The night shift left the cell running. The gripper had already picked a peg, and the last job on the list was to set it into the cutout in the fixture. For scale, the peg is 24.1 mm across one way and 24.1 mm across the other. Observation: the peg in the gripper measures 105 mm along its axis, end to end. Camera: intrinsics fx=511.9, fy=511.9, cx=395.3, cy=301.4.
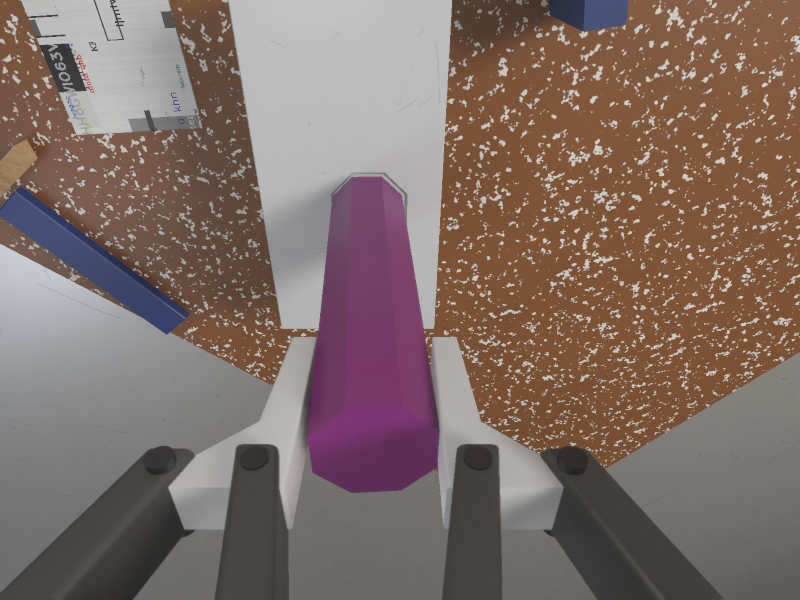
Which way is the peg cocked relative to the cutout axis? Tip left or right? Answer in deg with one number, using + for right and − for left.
-3

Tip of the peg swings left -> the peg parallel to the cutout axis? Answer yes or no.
No

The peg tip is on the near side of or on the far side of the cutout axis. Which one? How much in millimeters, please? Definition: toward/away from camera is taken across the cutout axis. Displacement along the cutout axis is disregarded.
1 mm to the near side

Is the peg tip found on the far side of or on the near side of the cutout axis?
Near side
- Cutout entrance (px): (369, 208)
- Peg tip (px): (367, 209)
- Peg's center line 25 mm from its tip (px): (368, 243)
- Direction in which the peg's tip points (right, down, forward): [-0.06, -0.58, 0.81]
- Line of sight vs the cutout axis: 25°
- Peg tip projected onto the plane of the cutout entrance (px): (368, 206)
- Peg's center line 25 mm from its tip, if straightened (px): (364, 243)
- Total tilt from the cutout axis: 3°
